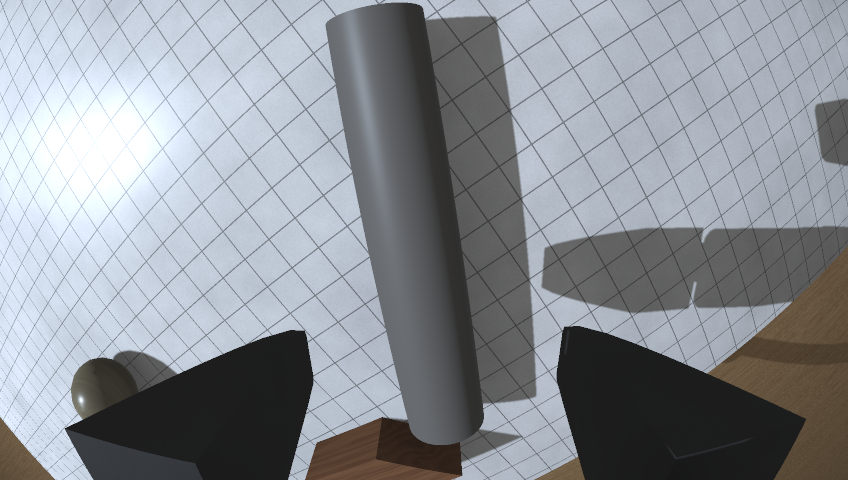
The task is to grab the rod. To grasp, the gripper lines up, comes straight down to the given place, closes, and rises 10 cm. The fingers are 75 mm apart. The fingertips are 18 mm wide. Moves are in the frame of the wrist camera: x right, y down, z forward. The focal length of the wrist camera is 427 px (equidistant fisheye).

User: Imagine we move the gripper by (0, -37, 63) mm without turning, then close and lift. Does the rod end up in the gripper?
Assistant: Yes

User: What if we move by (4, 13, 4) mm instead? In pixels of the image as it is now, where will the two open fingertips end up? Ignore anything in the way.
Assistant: (326, 391) and (563, 386)

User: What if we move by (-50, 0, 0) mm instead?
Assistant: (170, 344) and (390, 356)

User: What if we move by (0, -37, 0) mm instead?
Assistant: (307, 232) and (562, 228)

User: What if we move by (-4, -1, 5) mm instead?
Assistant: (301, 347) and (541, 345)

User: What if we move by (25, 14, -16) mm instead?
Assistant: (387, 424) and (650, 406)

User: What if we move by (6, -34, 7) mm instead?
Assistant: (332, 242) and (574, 238)
